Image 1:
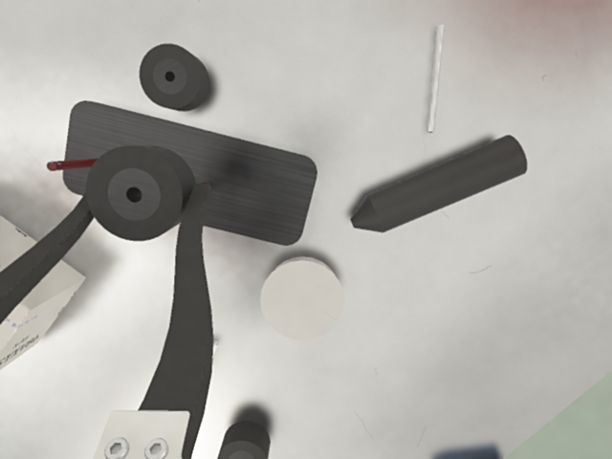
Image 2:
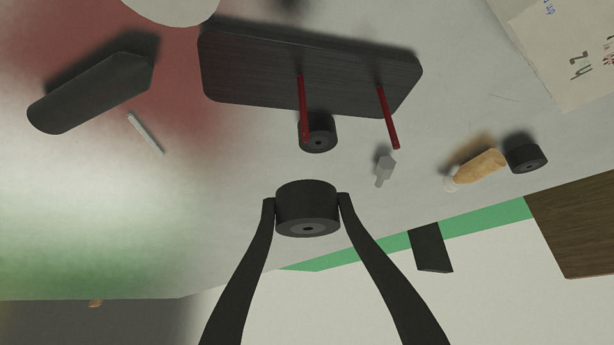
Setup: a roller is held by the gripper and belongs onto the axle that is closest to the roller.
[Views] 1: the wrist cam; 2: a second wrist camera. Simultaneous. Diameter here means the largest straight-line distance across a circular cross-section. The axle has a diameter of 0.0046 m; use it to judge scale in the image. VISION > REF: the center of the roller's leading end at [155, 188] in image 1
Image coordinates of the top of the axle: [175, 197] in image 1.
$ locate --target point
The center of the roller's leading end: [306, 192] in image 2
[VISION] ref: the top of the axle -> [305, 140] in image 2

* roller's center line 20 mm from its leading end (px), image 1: [134, 194]
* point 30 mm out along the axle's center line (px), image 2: [310, 186]
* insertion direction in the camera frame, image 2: [-0.08, -0.87, 0.49]
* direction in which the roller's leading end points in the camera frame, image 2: [-0.05, -0.87, 0.49]
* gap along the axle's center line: 30 mm
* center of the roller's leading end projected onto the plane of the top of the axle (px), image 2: [302, 148]
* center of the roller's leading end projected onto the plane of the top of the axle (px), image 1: [179, 181]
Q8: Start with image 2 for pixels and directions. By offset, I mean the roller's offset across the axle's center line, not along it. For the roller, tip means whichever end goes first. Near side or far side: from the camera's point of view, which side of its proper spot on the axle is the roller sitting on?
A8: Far side
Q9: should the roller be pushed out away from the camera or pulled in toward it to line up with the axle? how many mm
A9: pulled in toward the camera, 7 mm
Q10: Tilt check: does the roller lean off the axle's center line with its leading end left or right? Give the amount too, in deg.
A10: right, 1°
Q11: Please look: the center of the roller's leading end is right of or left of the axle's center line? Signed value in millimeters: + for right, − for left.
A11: -2
